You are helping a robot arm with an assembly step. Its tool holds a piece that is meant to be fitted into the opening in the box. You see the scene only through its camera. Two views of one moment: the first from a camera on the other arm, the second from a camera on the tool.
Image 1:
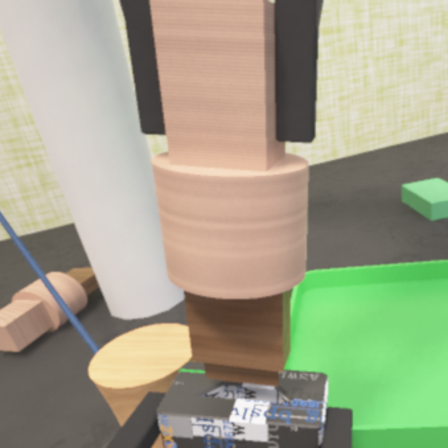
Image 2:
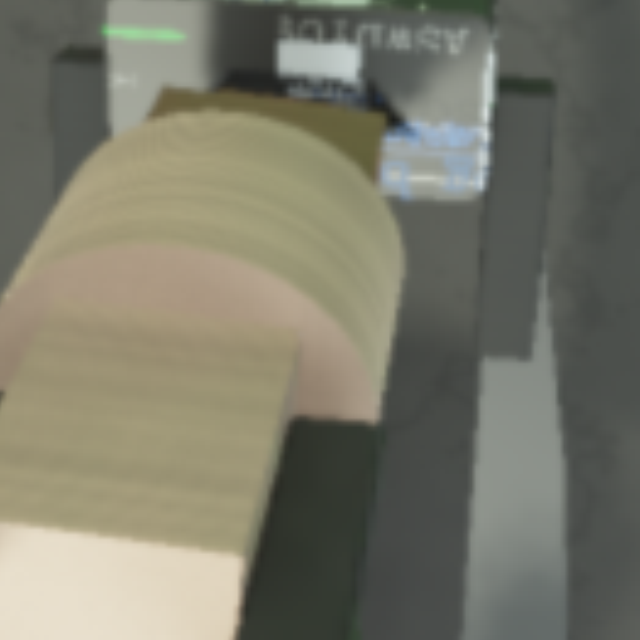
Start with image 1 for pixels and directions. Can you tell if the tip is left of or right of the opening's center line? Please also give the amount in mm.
Left, 1 mm
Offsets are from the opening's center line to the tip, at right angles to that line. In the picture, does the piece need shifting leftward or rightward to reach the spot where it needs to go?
It needs shifting rightward.
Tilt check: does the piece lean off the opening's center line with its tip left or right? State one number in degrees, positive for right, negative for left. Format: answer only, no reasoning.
0
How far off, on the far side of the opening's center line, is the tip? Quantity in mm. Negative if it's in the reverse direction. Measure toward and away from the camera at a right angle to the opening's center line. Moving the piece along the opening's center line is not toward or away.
1
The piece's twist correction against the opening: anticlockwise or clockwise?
The twist correction is anticlockwise.
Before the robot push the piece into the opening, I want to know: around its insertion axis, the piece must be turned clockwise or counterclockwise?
Counterclockwise
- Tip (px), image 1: (243, 379)
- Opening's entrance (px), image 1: (248, 391)
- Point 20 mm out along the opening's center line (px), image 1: (246, 340)
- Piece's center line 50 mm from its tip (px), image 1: (235, 231)
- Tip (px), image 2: (282, 110)
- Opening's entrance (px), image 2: (298, 101)
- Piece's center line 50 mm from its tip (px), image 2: (211, 303)
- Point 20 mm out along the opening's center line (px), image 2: (276, 166)
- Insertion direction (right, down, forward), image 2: [0.09, -0.41, 0.91]
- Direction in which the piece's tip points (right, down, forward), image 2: [0.09, -0.41, 0.91]
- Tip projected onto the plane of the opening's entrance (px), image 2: (287, 97)
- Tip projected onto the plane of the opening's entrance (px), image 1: (244, 389)
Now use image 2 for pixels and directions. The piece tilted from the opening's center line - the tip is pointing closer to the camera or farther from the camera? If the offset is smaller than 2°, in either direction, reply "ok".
ok
